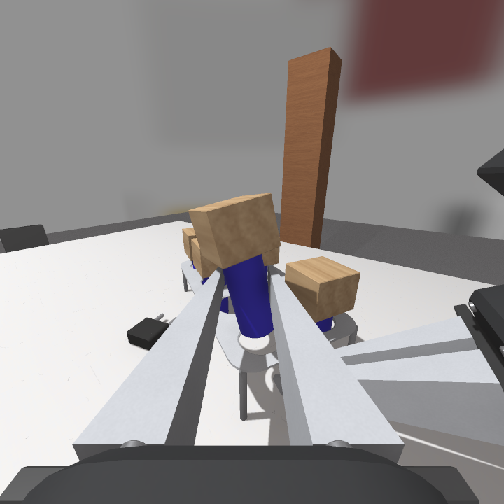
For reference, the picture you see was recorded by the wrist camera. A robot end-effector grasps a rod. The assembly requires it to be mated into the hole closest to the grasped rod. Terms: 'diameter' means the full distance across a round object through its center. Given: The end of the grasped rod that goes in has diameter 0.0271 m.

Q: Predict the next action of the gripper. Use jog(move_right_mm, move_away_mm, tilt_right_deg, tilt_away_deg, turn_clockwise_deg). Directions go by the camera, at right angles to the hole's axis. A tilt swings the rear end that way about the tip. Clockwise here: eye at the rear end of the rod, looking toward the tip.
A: jog(1.1, -0.3, 13, -1, 0)
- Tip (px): (258, 327)
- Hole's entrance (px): (259, 338)
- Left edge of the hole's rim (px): (239, 337)
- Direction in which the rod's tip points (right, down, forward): [0.22, 0.92, 0.33]
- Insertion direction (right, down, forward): [0.00, 0.93, 0.36]
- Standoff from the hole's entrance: 9.3 mm
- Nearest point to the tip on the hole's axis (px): (260, 327)
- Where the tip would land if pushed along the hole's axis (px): (258, 337)
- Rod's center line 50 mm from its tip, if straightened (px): (259, 263)
